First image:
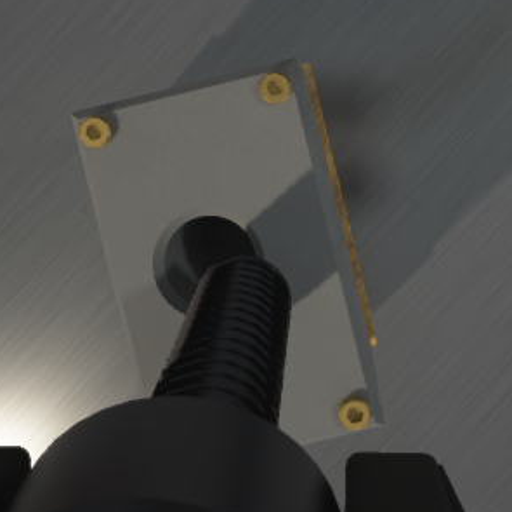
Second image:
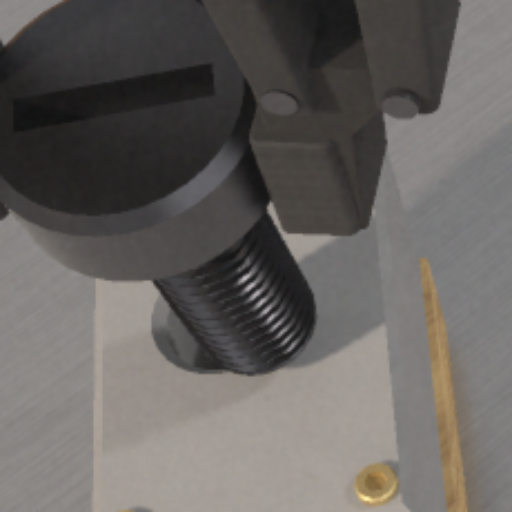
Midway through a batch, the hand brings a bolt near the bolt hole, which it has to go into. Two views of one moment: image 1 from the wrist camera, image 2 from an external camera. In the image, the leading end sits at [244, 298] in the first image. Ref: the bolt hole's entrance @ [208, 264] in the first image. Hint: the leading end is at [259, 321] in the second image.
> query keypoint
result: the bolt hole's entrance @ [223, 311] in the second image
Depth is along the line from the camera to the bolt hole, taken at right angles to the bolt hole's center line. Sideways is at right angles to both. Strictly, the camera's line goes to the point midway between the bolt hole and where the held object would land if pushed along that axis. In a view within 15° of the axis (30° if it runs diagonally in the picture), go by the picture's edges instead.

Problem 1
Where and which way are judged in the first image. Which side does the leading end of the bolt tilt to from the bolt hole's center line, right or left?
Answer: Left

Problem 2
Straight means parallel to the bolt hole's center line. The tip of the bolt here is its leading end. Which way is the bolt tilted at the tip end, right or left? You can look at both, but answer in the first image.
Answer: Left

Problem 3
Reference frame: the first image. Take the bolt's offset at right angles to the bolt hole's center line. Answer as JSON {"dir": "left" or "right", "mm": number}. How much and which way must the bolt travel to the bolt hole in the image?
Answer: {"dir": "left", "mm": 10.3}

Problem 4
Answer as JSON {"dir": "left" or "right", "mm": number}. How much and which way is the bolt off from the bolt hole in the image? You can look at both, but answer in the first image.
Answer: {"dir": "right", "mm": 10.3}

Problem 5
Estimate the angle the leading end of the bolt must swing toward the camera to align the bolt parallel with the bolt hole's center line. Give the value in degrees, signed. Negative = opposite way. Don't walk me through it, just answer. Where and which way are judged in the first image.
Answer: -8.2

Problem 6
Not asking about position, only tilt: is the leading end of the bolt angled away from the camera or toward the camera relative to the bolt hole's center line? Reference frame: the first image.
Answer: Toward
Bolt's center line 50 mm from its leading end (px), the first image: [197, 475]
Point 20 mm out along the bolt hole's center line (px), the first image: [188, 290]
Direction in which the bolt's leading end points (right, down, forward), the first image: [0.00, -0.17, 0.99]
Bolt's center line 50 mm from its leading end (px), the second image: [173, 189]
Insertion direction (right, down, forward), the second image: [0.02, 0.62, 0.78]
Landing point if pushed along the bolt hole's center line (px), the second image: [267, 341]
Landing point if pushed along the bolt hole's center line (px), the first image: [248, 289]

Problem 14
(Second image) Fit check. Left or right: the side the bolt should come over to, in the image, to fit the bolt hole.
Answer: Left

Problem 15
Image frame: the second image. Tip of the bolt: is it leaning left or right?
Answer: Right.

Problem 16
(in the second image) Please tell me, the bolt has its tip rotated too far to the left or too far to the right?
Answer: Too far to the right.

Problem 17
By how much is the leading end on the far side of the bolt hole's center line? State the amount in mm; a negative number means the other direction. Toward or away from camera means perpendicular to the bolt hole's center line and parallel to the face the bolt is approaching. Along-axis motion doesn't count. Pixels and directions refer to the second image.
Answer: -9.2

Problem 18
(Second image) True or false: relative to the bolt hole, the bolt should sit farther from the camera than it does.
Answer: True
